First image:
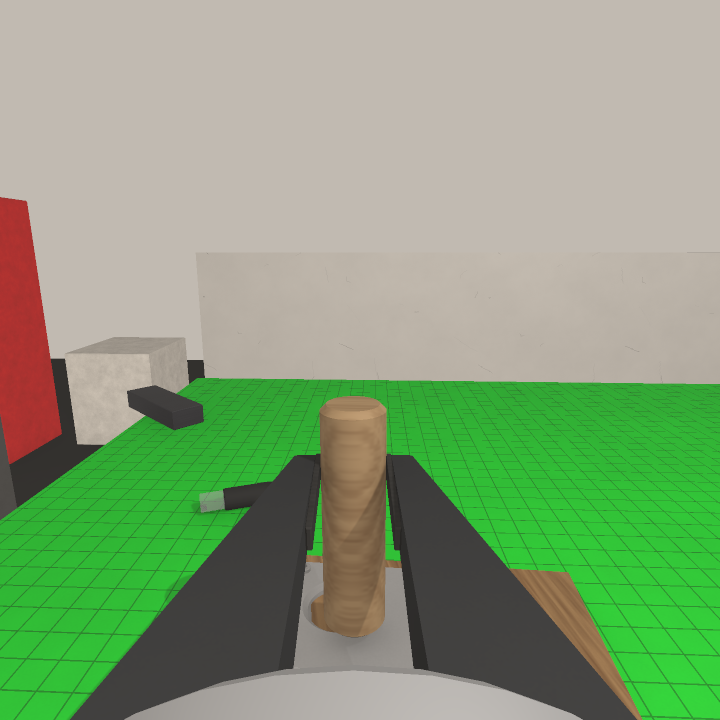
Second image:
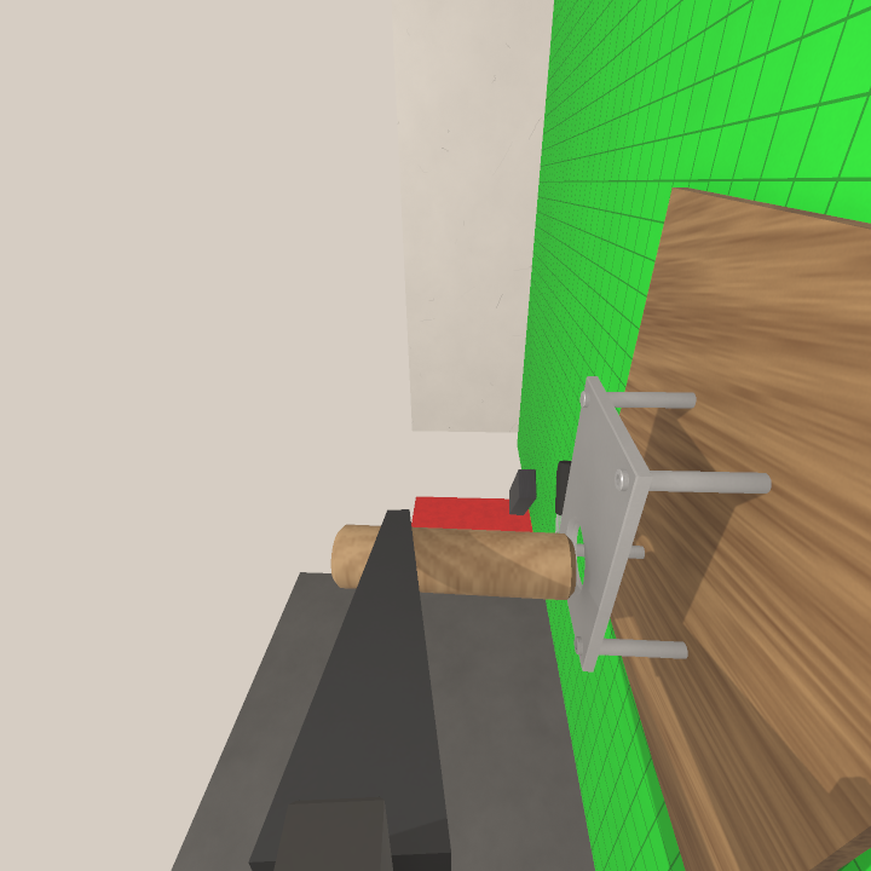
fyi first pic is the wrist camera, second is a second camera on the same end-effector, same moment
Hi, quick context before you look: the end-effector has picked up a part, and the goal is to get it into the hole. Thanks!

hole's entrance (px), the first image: (339, 604)
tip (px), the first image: (354, 618)
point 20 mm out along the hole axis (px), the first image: (338, 556)
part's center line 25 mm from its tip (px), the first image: (354, 553)
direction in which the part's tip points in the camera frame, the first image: [0.01, 0.98, 0.21]
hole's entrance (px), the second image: (574, 554)
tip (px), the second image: (570, 566)
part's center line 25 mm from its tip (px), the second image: (492, 562)
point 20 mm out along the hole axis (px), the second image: (517, 552)
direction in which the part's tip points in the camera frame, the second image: [1.00, 0.02, -0.09]
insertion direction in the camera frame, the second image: [1.00, 0.02, -0.06]
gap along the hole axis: 4 mm
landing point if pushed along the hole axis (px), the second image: (584, 566)
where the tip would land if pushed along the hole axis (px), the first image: (354, 629)
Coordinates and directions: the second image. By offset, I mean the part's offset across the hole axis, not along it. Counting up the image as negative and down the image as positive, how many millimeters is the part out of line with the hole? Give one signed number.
+4 mm
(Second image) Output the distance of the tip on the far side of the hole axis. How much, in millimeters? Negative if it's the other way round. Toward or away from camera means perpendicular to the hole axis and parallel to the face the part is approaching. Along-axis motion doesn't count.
-13
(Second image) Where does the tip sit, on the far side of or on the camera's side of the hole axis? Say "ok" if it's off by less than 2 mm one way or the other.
camera's side
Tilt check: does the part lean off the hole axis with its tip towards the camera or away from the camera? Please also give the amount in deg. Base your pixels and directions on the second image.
1 deg towards
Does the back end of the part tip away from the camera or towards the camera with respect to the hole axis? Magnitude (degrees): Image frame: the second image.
1 deg away
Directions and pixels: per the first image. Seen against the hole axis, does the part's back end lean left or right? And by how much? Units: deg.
0 deg
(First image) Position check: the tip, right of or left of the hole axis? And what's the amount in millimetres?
5 mm right
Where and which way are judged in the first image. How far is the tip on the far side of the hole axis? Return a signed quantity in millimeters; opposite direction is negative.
-12
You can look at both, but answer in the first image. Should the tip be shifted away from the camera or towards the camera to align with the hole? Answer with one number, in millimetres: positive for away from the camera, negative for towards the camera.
12
